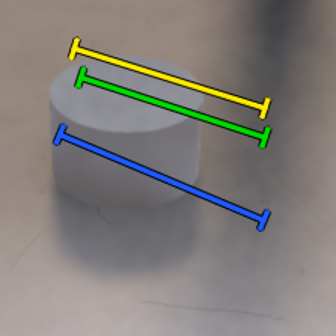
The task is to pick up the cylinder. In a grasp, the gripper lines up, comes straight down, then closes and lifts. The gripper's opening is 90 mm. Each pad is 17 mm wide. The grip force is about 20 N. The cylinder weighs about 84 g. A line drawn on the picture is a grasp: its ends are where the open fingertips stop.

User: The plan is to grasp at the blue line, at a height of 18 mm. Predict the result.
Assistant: A finger hits the cylinder on the way in.
